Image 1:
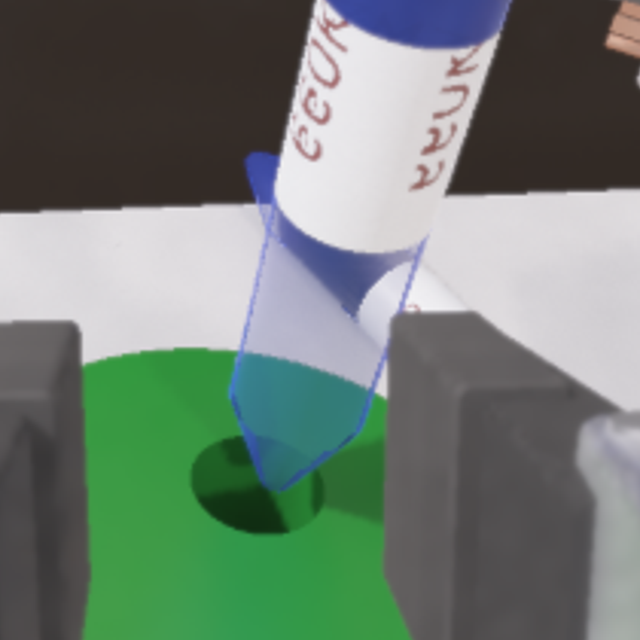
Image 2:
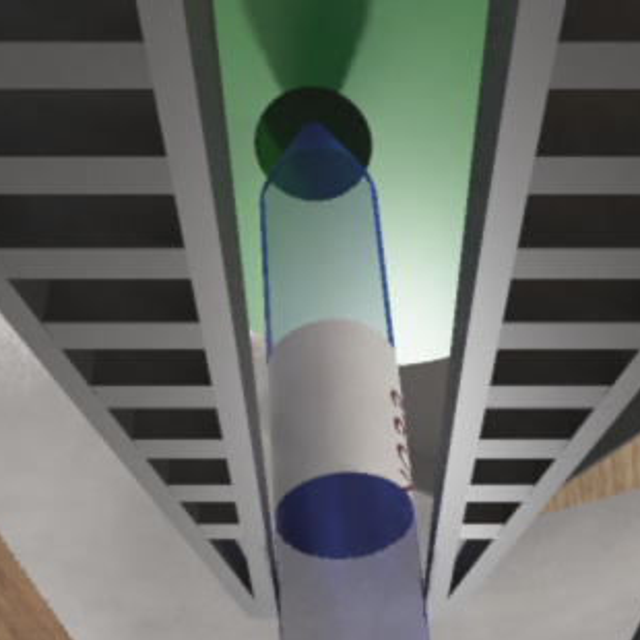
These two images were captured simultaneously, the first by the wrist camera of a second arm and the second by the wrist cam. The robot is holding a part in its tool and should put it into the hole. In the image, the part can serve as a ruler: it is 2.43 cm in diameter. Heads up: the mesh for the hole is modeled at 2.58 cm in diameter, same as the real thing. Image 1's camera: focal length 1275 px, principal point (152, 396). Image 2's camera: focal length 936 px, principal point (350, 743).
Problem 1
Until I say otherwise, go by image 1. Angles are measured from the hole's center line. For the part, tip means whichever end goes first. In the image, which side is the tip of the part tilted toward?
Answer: Left
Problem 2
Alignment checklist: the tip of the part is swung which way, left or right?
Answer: left
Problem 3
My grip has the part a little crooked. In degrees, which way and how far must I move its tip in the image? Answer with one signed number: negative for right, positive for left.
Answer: -2°
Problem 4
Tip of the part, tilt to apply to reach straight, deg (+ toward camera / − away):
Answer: 4°
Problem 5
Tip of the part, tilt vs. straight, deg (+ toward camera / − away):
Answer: -4°
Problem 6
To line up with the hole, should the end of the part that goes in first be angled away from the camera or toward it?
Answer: toward
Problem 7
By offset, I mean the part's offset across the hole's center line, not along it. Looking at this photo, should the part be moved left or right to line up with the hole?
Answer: It should be moved left.
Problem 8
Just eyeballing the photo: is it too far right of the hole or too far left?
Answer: It's too far right.
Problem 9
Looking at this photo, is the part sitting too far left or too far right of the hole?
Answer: It's sitting too far right.
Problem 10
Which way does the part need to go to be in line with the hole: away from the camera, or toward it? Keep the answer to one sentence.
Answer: It needs to go toward the camera.
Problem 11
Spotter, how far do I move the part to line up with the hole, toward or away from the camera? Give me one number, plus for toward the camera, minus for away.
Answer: +1 mm
